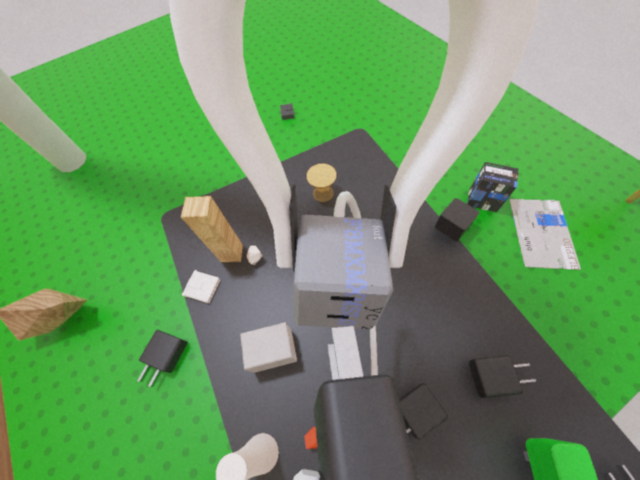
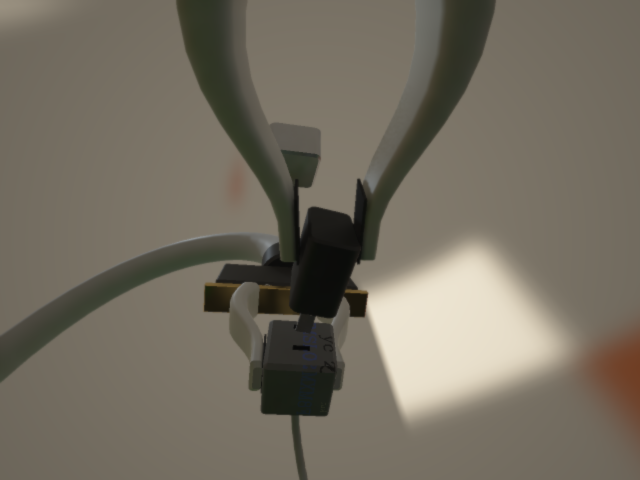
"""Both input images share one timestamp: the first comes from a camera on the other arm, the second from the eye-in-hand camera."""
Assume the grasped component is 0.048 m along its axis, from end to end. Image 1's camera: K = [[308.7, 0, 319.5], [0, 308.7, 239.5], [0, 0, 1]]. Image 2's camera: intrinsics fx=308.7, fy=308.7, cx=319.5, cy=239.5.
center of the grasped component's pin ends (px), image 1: (339, 335)
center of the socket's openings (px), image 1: (340, 308)
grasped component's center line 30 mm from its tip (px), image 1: (358, 452)
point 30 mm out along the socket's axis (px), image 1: (342, 410)
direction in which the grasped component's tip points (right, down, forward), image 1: [-0.12, -0.77, 0.62]
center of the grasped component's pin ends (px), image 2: (302, 321)
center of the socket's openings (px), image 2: (301, 337)
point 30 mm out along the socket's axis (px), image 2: (308, 282)
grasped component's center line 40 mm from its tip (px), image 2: (327, 242)
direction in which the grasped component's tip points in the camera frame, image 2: [-0.26, 0.86, 0.43]
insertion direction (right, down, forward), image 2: [-0.12, 0.89, 0.45]
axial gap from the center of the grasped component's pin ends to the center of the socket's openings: 9.4 mm
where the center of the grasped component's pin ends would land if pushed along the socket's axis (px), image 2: (300, 337)
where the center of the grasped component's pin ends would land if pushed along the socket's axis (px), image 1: (339, 308)

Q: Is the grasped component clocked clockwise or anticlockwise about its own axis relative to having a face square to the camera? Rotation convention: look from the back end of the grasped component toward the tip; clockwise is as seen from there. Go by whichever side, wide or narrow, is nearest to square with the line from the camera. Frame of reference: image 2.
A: anticlockwise

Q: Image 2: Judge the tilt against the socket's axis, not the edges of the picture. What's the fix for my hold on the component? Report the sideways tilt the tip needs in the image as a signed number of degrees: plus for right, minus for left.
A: 8°

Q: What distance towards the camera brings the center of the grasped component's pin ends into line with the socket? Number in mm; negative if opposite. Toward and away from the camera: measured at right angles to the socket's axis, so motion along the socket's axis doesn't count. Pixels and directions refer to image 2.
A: 0.0

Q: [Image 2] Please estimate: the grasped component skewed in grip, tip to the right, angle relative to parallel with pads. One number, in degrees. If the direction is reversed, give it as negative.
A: -15

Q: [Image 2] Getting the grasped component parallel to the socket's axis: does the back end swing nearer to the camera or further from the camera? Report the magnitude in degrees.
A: 0 degrees

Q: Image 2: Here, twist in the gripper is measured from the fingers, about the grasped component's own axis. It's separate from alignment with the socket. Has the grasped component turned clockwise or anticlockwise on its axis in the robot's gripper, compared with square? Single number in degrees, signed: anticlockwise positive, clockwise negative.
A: 0

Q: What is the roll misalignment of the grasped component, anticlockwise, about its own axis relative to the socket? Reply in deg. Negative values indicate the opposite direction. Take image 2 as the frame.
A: 0

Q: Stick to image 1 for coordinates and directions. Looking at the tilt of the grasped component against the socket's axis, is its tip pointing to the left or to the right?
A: left

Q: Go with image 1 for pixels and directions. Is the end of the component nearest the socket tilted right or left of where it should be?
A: left
